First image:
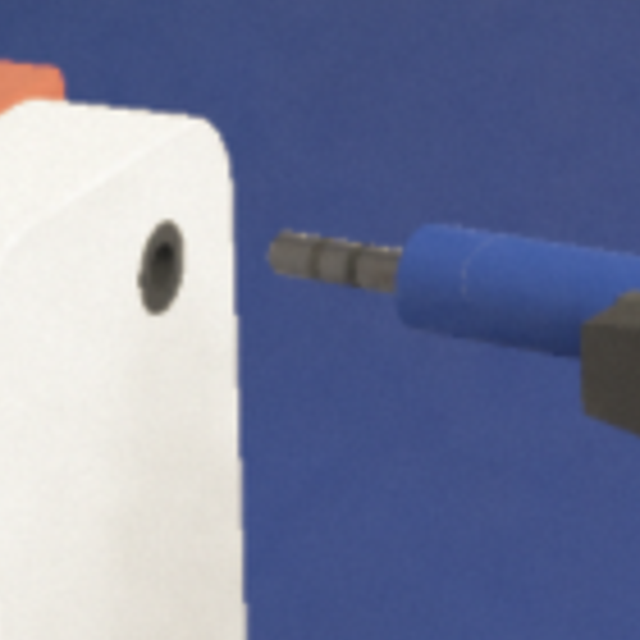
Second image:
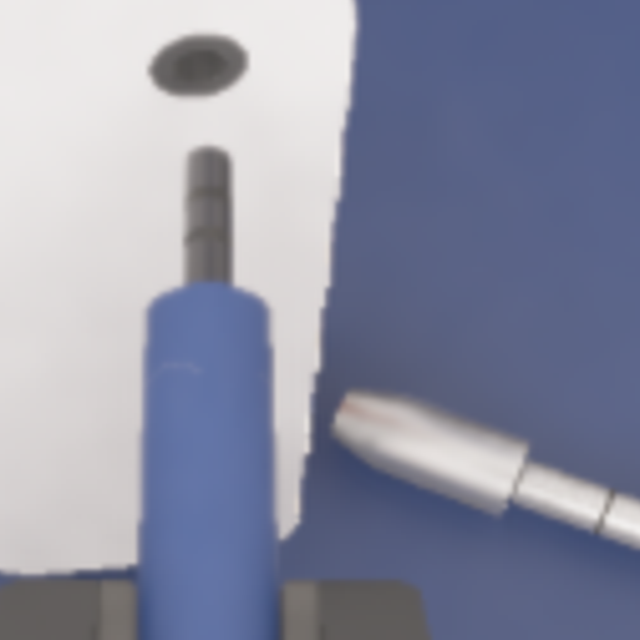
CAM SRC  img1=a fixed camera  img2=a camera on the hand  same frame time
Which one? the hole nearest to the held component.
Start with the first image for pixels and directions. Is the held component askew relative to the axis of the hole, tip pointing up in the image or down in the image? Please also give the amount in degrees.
up, 2 degrees

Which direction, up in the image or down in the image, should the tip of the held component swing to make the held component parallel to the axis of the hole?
down

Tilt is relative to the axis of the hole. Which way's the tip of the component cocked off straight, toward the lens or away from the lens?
Away

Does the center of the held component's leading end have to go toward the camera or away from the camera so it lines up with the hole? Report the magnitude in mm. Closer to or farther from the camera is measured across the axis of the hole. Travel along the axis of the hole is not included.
away, 1.9 mm

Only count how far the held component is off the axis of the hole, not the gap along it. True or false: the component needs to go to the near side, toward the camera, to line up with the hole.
False
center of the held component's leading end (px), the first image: (277, 251)
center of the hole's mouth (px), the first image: (161, 267)
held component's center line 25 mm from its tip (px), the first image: (547, 297)
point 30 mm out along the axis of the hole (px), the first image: (499, 313)
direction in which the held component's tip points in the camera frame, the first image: [-0.71, -0.23, 0.67]
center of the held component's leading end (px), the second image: (208, 154)
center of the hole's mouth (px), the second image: (199, 66)
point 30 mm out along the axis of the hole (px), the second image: (256, 400)
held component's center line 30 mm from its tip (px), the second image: (208, 532)
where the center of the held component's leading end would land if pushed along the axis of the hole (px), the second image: (189, 41)
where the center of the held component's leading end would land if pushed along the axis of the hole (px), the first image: (156, 235)
